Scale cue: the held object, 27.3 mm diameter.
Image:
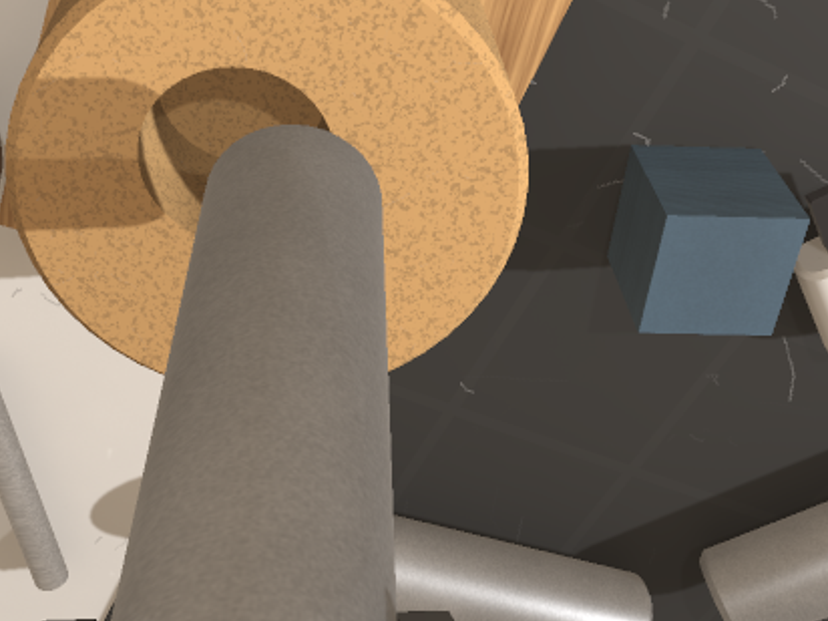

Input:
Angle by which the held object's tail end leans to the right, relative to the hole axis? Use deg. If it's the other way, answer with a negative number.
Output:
-2
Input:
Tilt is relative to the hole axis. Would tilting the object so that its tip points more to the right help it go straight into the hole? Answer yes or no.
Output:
no
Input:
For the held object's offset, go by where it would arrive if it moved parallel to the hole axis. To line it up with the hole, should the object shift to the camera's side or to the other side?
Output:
the other side
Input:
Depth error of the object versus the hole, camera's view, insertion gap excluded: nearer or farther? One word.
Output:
nearer
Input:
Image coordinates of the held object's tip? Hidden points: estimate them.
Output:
(294, 198)
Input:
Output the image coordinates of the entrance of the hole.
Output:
(236, 159)
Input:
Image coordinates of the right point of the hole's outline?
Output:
(334, 165)
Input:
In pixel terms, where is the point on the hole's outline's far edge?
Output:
(233, 242)
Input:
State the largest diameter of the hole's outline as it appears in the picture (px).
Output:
198 px
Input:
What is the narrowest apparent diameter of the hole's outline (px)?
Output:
174 px
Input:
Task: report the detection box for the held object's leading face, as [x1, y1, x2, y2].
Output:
[219, 130, 368, 261]
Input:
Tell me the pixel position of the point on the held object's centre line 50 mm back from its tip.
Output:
(275, 407)
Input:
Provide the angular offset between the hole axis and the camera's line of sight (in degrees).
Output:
28°
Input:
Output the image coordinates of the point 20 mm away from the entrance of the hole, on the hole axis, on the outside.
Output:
(230, 220)
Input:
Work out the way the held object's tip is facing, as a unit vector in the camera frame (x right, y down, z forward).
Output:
[0.02, -0.58, 0.81]
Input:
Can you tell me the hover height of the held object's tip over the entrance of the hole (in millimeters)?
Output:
16 mm
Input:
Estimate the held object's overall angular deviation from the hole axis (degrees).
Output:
2°
